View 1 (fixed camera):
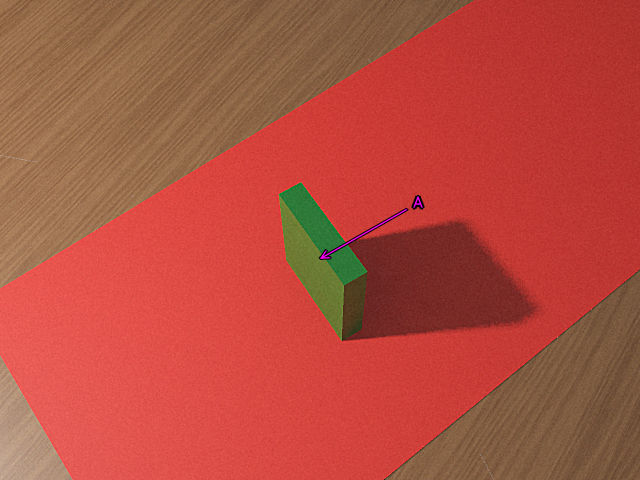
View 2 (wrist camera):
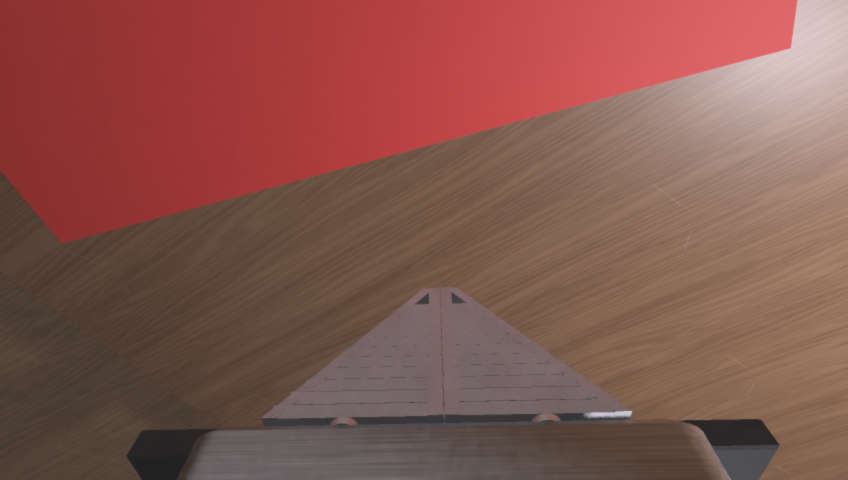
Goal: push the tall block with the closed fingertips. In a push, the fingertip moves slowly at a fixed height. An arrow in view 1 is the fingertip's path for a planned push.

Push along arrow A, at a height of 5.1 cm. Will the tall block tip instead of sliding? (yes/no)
yes
